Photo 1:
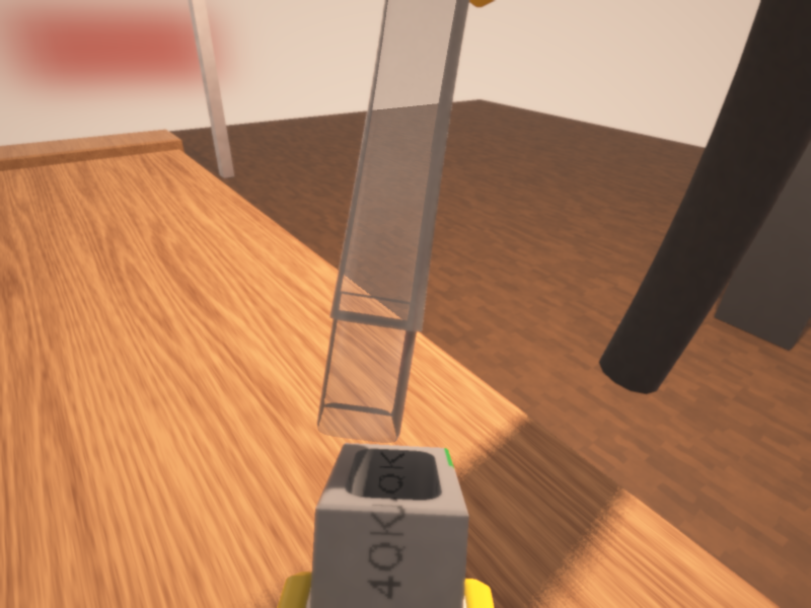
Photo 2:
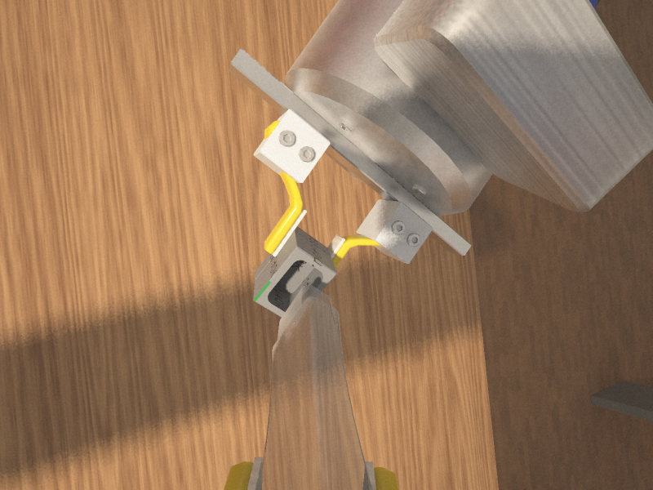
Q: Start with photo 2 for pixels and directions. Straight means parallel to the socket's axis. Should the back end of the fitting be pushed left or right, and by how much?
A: Right, 3°
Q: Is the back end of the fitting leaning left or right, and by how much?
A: Left, 3°
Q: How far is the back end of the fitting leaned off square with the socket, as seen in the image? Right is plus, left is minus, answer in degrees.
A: -3°
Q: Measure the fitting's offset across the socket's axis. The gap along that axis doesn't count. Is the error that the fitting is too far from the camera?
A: Yes
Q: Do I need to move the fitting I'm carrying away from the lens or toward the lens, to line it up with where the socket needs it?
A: I need to move it toward the lens.
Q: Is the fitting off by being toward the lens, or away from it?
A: Away from the lens, 6 mm.
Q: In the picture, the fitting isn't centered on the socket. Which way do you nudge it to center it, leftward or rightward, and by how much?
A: Leftward, 2 mm
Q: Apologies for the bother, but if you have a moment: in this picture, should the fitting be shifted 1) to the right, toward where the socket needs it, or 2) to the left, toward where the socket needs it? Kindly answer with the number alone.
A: 2
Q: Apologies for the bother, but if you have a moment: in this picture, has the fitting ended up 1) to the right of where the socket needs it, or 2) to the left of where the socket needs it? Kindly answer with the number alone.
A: 1
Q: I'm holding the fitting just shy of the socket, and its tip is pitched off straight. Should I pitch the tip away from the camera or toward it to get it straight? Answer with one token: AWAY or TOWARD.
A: TOWARD
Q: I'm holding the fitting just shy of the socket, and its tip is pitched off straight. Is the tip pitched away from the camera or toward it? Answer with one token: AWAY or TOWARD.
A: AWAY
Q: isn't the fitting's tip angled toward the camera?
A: no
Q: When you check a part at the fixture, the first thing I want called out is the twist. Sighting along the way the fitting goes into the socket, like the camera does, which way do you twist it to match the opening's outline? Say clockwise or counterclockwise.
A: clockwise
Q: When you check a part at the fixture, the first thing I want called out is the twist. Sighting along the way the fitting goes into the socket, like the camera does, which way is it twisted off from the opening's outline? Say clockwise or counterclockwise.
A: counterclockwise
